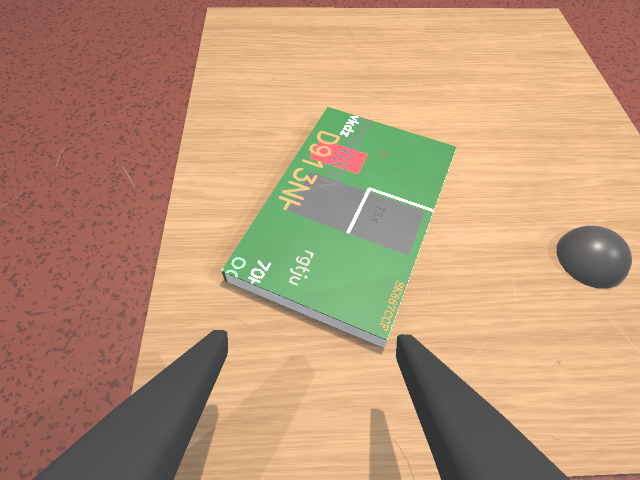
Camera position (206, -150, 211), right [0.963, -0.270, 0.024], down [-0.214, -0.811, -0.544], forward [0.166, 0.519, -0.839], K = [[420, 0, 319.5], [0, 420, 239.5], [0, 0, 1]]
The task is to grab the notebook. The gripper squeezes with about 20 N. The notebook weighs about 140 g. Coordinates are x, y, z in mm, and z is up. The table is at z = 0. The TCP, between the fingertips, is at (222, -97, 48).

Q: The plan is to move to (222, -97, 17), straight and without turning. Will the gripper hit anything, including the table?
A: No.
